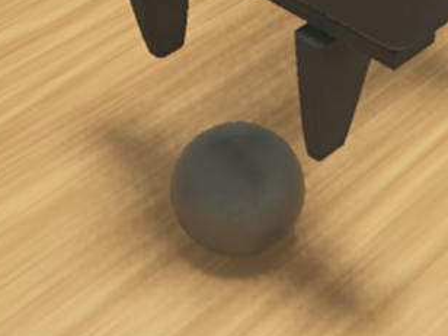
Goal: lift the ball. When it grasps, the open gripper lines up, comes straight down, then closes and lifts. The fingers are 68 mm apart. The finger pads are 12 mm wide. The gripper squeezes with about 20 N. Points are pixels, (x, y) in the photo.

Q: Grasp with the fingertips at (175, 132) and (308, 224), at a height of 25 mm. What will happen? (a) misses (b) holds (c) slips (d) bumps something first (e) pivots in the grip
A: b
